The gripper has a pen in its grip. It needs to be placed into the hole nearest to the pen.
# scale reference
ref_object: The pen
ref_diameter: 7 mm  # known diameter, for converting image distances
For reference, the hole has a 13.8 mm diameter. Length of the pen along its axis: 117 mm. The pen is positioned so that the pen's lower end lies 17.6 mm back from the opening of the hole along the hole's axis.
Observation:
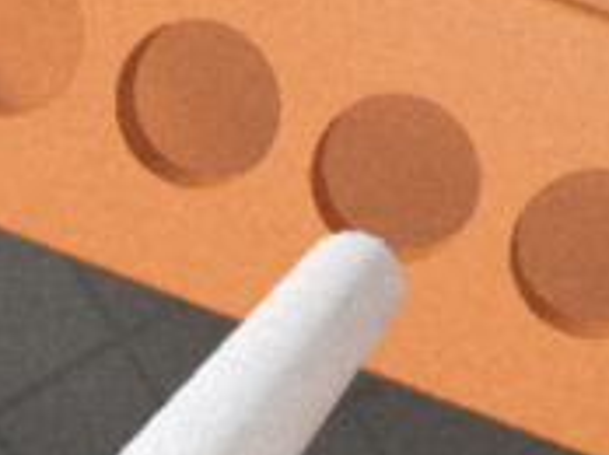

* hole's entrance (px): (394, 179)
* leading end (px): (384, 243)
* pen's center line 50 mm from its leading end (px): (234, 431)
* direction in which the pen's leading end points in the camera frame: [0.23, -0.28, 0.93]
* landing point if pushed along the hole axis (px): (418, 200)
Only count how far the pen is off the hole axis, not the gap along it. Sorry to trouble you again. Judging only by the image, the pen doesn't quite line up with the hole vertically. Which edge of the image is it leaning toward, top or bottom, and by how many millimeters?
Bottom, 1.6 mm
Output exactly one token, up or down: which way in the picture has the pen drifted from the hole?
down
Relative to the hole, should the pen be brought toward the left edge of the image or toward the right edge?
It should be brought toward the left edge.
